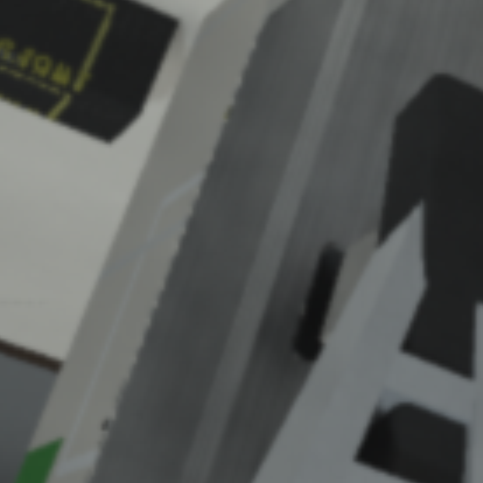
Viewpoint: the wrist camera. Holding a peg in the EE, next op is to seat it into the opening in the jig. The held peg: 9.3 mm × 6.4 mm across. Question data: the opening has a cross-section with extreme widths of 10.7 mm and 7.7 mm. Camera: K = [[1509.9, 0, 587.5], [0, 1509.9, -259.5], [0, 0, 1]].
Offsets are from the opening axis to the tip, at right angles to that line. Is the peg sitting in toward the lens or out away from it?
in
